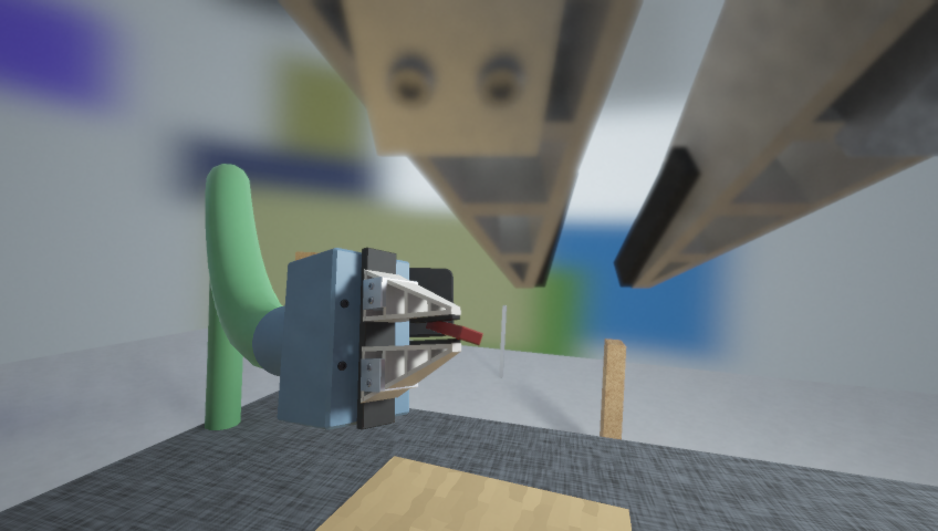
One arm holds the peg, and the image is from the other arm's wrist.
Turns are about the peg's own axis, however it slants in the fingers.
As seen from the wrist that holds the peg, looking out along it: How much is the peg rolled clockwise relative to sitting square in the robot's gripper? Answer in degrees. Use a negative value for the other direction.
-18
